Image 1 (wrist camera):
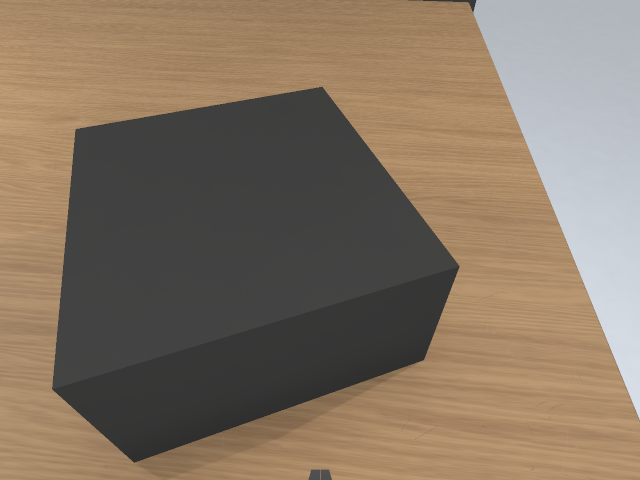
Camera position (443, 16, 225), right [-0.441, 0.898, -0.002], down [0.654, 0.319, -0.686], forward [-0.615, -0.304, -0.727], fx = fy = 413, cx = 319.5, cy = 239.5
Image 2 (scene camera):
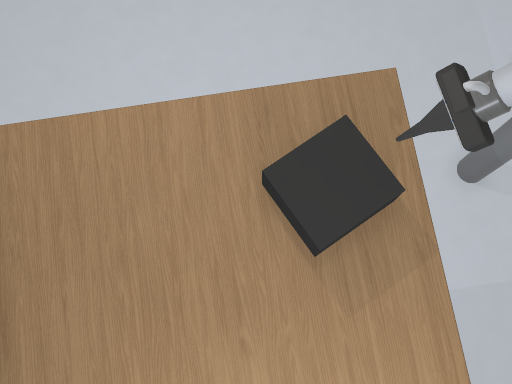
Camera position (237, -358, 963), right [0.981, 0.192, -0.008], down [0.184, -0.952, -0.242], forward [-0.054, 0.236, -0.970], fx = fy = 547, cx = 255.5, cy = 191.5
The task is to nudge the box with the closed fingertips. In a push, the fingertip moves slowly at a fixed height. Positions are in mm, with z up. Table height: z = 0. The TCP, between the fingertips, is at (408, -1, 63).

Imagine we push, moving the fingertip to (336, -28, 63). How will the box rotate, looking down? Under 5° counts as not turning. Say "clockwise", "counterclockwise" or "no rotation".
counterclockwise

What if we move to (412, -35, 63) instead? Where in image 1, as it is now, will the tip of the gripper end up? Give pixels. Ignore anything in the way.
(235, 442)

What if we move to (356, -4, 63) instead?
(368, 350)

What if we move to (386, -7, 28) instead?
(330, 441)

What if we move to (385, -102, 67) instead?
(142, 312)

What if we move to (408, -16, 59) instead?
(283, 460)
